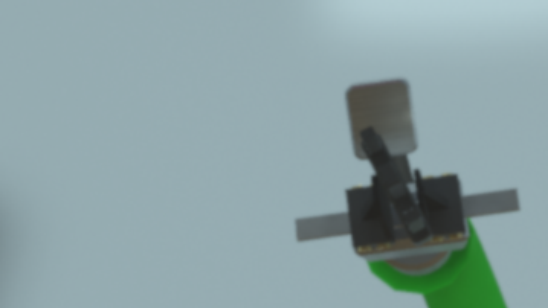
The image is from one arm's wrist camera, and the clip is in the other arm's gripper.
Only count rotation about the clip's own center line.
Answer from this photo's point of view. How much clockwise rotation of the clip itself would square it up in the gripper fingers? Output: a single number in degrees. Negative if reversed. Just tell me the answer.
20
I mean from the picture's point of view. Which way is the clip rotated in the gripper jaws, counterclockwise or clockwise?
counterclockwise
